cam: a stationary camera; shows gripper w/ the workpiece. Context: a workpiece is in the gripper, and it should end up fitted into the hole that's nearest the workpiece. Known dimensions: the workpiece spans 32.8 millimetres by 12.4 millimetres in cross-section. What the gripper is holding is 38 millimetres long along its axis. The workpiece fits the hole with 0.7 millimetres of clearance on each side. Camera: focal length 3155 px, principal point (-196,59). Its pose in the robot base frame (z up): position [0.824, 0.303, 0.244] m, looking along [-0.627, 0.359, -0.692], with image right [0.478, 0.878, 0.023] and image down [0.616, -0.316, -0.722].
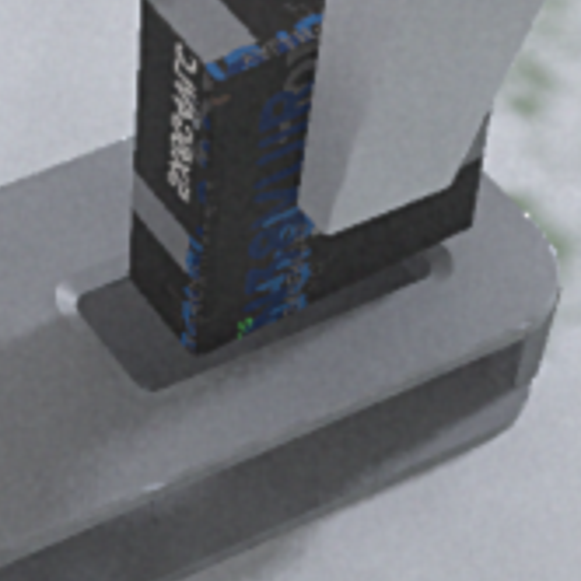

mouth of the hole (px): (255,279)
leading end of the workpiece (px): (301,248)
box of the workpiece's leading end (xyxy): [123, 144, 477, 359]
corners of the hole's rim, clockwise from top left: (69,292), (357,176), (440,266), (146,390)
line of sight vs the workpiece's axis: 41°
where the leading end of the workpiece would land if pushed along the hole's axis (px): (297,268)
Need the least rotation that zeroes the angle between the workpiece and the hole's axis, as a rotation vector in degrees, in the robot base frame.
[-5, 0, 0]
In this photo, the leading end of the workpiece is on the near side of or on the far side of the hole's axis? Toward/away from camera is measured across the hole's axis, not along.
far side
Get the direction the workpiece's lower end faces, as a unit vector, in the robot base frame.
[0.00, 0.08, -1.00]
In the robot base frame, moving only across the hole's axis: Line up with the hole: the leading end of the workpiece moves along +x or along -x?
-x
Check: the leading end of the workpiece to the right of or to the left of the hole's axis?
right
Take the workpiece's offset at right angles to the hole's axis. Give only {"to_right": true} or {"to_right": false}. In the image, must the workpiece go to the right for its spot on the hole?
{"to_right": false}
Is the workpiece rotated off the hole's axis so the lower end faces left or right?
right
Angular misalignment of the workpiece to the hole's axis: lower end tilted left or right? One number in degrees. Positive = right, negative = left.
3
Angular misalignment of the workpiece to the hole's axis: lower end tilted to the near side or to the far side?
far side
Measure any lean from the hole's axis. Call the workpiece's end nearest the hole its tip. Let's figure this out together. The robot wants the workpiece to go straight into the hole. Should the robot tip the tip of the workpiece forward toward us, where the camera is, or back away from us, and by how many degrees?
Forward toward us, 3 degrees.
